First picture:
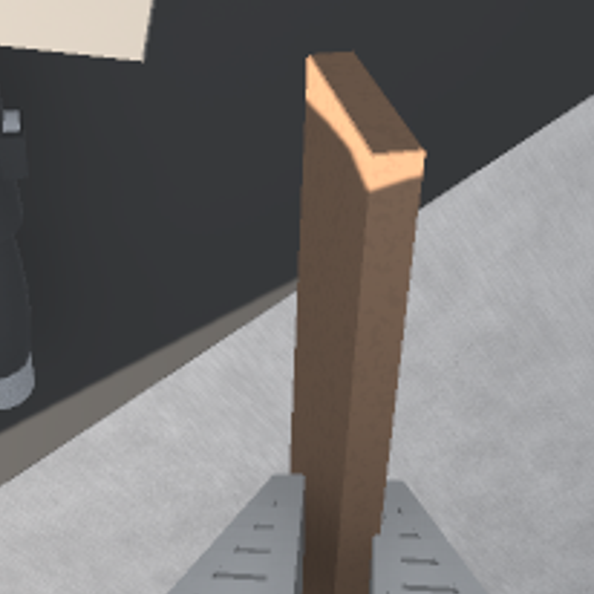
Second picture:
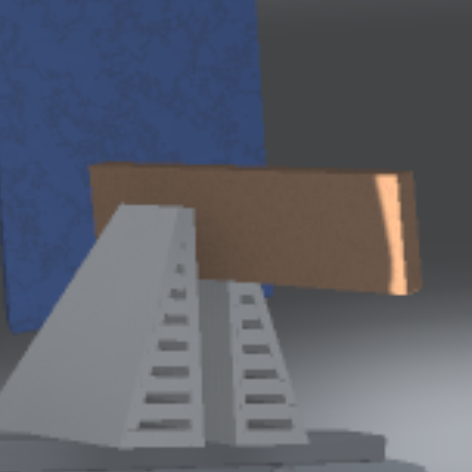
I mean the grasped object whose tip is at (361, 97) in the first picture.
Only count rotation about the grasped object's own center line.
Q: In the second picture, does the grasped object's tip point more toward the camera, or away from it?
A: toward
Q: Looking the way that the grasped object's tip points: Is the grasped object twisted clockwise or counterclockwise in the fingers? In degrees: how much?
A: clockwise, 17°
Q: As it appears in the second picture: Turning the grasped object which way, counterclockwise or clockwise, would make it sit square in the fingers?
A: clockwise
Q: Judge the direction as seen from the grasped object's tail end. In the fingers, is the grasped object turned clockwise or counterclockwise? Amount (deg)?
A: clockwise, 17°
